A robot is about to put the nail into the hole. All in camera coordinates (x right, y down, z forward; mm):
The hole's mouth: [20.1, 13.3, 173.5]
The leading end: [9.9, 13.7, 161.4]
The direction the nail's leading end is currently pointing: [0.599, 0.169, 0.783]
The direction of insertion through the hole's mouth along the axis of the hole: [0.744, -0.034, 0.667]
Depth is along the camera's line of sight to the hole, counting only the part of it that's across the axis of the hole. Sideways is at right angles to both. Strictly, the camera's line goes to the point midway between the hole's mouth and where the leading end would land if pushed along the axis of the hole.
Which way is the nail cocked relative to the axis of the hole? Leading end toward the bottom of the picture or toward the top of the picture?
Down

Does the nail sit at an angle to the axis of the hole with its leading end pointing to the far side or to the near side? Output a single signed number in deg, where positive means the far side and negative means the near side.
12

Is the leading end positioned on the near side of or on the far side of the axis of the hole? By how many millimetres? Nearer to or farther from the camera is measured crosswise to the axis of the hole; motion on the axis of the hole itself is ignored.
Near side, 2.2 mm
